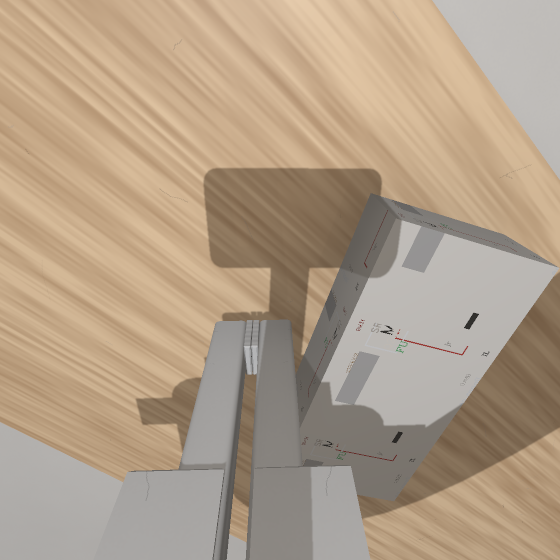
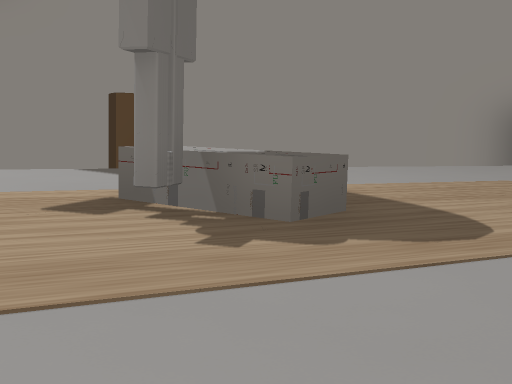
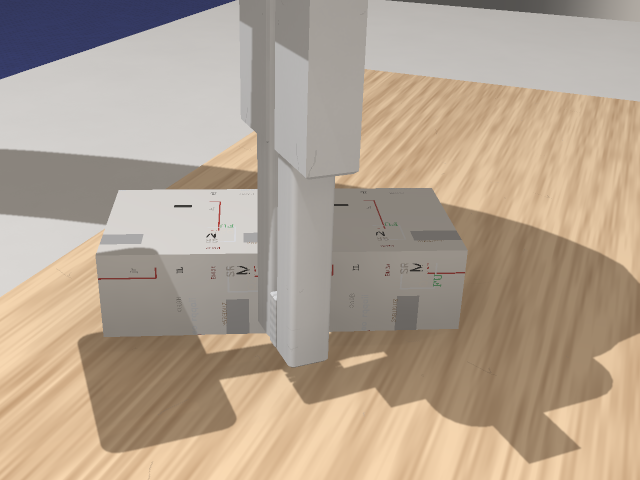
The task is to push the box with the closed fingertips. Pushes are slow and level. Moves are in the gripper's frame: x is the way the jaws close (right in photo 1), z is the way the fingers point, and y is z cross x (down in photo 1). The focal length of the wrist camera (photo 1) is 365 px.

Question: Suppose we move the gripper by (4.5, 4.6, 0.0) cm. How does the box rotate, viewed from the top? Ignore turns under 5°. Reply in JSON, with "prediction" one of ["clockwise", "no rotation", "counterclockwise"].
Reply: {"prediction": "counterclockwise"}

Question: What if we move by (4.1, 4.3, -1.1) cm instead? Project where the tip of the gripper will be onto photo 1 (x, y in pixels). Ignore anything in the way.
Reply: (353, 429)

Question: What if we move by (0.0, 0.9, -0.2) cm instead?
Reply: (254, 353)

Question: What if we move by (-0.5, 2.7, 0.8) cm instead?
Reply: (246, 372)

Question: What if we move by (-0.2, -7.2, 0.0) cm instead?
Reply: (237, 141)
